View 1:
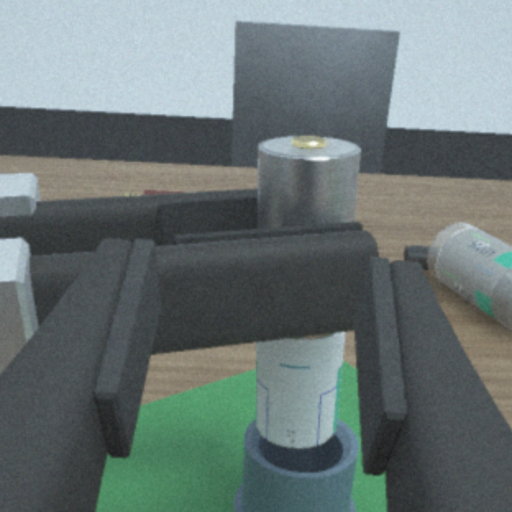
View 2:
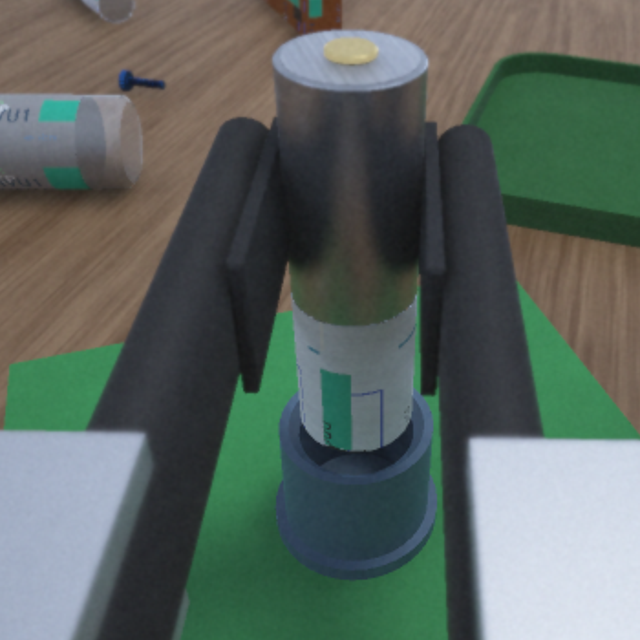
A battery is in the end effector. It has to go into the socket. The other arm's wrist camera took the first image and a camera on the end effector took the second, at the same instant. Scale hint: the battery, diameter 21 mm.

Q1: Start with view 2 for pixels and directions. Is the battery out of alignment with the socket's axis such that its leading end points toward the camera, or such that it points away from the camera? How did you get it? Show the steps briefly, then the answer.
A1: If it were straight, the battery would be seen about 44° from end-on
It's seen about 42° from end-on
Its top leans 44 - 42 = 2° toward the camera, so its leading end points away from the camera
Final answer: away
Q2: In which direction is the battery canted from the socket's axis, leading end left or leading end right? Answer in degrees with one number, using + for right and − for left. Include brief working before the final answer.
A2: Leading end at (356, 409)
50 mm back along its center line: (353, 182)
If it were straight, that would be at (355, 176)
The difference has a component of 2.6 px left
At about 6.61 px/mm, that's 2.6 / 6.61 = 0.4 mm
Its top leans asin(0.4 / 50) = 0° that way
Final answer: 0
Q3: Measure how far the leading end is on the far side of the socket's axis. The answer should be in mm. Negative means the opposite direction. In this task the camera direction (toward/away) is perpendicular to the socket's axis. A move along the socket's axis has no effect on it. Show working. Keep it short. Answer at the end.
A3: View 2: leading end at (356, 409), socket at (356, 422)
View 1: leading end at (296, 423), socket at (301, 439)
Let g be the gap along the axis, d the offset away from view 2's camera, and s the offset to the right in view 2
s ≈ 0.0 mm
In view 2 it looks 2.4 mm out along the axis: 0.69 g + 0.73 d = 2.4
In view 1 it looks -1.8 mm across the axis (right is positive): 0.9 d + 0.43 s = -1.8
Solving: g = 5.6 mm, d = -2.0 mm
Final answer: -2.0
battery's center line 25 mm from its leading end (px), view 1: (300, 338)
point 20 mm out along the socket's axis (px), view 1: (308, 375)
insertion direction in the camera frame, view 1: [-0.06, 0.88, 0.48]
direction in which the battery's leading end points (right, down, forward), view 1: [-0.02, 0.88, 0.48]
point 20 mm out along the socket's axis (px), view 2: (356, 344)
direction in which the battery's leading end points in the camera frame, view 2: [-0.05, 0.81, 0.59]
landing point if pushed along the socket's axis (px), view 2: (356, 430)
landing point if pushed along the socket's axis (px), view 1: (294, 441)
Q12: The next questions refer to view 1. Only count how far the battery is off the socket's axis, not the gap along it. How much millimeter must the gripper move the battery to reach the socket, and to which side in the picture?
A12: 1.8 mm to the right
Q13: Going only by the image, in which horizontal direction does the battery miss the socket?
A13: Leftward
